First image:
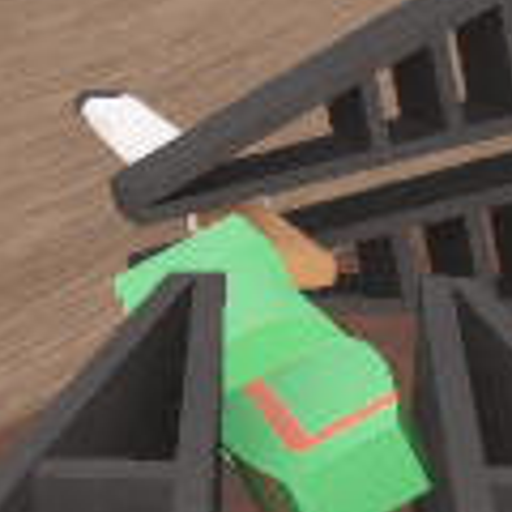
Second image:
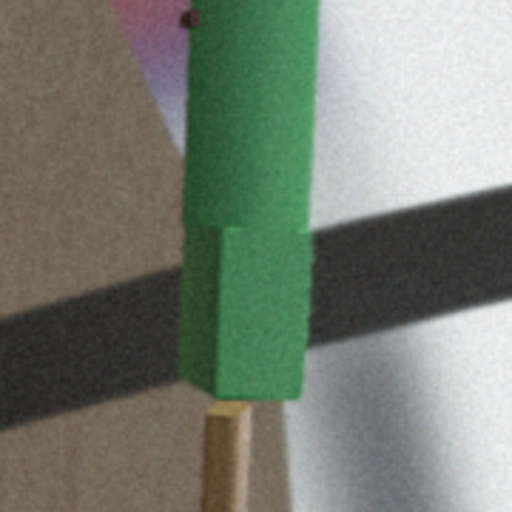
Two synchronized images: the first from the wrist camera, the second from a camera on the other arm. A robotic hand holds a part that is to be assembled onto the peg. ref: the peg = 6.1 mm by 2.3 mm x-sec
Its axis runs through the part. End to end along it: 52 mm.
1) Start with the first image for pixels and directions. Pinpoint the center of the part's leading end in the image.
(194, 284)

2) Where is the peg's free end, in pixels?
(294, 272)

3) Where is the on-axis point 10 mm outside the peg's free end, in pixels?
(323, 298)

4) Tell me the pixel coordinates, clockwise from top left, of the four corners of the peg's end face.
(252, 257), (335, 254), (335, 286), (252, 289)

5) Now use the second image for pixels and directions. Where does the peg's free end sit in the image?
(228, 408)

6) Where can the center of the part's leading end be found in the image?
(238, 389)

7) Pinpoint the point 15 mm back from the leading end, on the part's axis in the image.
(247, 179)

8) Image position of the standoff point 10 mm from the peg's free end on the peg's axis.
(235, 257)

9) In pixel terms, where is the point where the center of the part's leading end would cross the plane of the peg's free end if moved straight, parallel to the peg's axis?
(238, 391)

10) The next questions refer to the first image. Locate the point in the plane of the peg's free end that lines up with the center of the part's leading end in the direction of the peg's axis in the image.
(193, 284)

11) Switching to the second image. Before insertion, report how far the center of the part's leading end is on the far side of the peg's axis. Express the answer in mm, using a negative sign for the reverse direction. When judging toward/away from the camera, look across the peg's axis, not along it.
7

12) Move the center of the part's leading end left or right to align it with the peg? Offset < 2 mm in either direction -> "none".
none

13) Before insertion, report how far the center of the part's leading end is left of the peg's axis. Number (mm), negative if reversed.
-1

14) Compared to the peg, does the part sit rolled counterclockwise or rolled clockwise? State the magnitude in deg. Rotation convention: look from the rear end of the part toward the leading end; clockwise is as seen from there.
27° counterclockwise

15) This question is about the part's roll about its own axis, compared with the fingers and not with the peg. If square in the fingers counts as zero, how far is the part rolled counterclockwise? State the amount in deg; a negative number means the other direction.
28

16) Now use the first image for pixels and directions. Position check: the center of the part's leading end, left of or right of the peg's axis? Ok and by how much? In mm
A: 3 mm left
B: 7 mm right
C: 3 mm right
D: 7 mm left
D

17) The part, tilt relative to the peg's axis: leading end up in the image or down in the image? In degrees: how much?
0°
